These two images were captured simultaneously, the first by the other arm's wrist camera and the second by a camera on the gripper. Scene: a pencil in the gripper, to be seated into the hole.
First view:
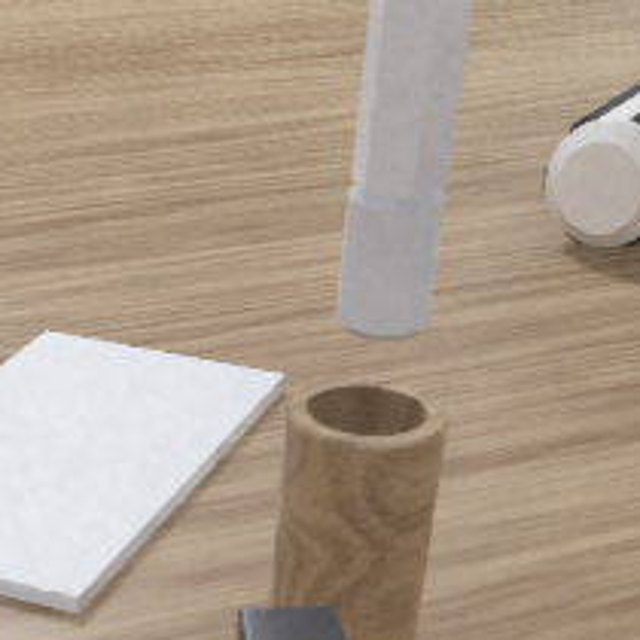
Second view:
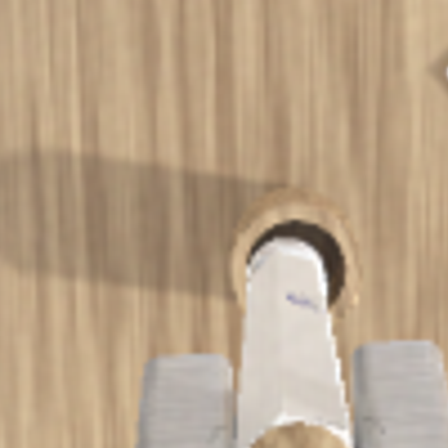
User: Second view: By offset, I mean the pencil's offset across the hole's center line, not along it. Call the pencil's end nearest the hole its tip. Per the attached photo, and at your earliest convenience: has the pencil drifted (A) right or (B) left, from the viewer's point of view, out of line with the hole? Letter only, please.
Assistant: B
